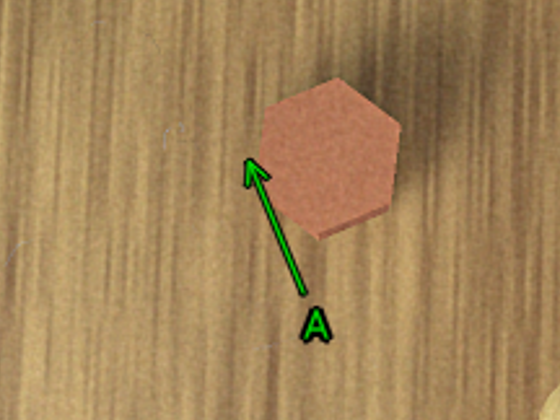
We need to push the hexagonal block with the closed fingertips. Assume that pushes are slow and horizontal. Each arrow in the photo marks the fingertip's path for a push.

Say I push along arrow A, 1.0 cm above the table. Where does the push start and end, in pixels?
From [303, 292] to [249, 162]

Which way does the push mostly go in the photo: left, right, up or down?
up

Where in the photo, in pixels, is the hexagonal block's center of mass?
[328, 161]

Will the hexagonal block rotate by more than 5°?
Yes.
